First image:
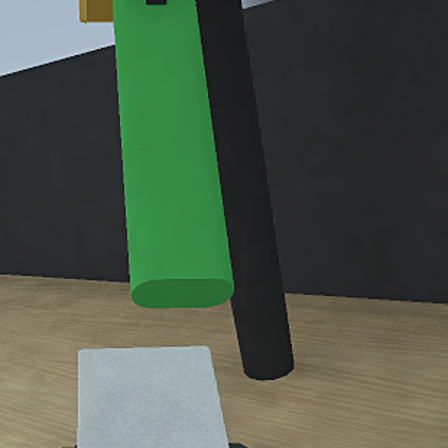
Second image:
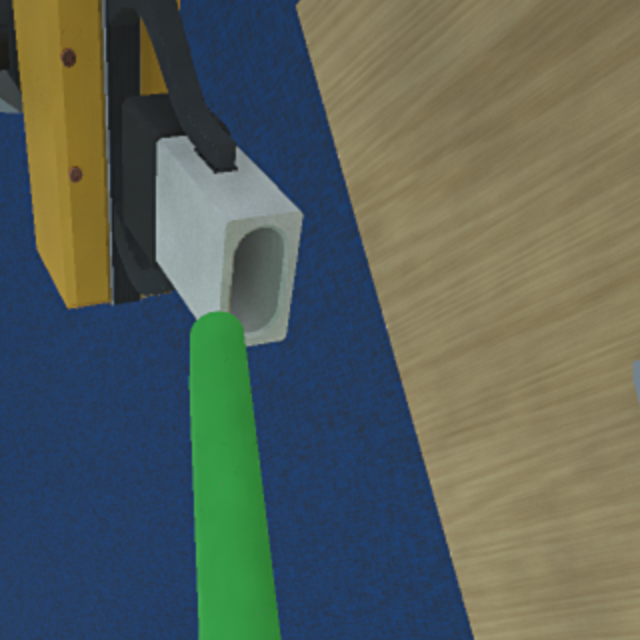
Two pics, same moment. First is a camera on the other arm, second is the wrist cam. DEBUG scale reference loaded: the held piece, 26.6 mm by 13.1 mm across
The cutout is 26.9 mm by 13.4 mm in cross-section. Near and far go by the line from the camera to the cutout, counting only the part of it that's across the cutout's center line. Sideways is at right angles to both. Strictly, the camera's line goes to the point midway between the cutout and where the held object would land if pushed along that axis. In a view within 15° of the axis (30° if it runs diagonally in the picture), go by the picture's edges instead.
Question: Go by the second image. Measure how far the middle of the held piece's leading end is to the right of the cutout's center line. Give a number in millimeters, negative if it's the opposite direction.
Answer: -18.9

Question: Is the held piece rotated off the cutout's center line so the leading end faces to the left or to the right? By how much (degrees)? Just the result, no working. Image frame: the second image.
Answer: 15° right

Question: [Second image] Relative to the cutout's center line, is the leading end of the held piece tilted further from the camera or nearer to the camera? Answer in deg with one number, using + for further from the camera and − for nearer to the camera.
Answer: +12
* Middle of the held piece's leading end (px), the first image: (182, 294)
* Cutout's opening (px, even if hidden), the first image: (142, 375)
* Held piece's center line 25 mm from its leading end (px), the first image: (174, 215)
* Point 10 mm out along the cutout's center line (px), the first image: (140, 349)
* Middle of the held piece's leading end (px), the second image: (216, 362)
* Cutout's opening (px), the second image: (257, 284)
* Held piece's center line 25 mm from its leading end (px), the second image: (220, 422)
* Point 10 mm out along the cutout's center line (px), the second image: (273, 304)
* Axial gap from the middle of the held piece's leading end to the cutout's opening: 13.6 mm
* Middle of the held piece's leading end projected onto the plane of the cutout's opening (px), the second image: (197, 333)
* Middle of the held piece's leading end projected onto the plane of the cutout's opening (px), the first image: (188, 328)

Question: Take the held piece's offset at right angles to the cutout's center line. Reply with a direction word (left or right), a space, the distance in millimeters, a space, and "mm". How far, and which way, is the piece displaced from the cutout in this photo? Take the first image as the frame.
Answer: right 12.9 mm

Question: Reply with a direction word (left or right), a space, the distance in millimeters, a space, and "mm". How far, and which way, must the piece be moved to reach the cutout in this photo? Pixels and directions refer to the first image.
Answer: left 12.9 mm

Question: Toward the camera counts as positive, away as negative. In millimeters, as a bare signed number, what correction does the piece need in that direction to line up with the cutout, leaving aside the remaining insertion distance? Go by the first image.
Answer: -13.8

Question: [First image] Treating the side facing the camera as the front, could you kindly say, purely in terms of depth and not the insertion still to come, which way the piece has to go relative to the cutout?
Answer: Toward the back
